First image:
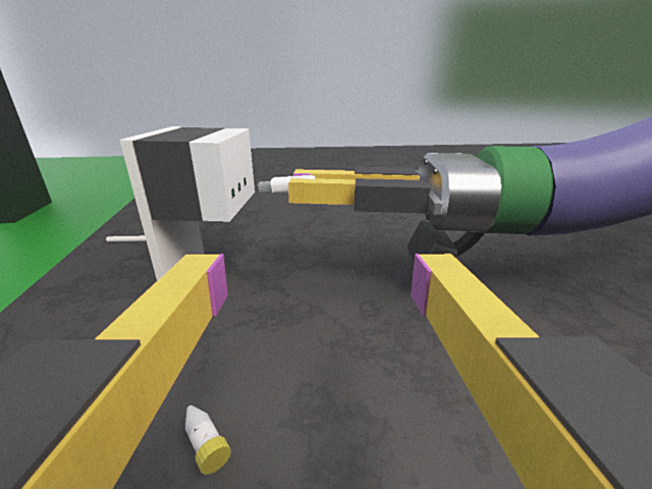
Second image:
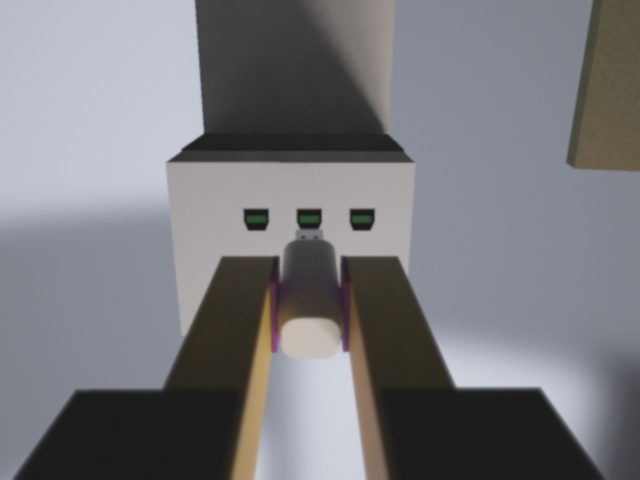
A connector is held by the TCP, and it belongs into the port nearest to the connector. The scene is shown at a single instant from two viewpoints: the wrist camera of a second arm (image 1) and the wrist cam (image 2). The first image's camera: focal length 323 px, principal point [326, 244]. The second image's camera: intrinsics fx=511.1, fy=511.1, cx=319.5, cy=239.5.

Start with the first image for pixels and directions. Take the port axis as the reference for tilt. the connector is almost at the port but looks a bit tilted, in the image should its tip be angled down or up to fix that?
its tip should be angled up.
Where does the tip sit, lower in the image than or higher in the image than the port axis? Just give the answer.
higher
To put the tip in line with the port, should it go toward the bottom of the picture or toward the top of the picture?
down
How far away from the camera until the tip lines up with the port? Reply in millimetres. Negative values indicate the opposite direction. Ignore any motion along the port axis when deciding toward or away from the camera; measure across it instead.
+0.2
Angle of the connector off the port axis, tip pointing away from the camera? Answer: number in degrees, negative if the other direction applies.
+2
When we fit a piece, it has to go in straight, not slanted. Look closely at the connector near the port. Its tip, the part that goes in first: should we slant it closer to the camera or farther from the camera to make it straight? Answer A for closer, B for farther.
A
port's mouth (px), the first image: [239, 187]
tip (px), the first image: [259, 186]
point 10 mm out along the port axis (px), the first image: [250, 187]
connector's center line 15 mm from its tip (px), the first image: [276, 185]
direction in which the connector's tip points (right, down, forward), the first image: [-0.99, 0.05, 0.10]
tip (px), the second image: [309, 240]
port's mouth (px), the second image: [309, 219]
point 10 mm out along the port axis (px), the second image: [309, 229]
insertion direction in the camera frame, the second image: [-0.02, -0.33, 0.94]
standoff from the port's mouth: 18.6 mm
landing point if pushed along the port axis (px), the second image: [309, 221]
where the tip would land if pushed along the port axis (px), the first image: [239, 186]
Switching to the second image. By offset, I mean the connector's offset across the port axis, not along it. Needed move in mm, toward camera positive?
0.7 mm
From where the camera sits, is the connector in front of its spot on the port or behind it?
behind
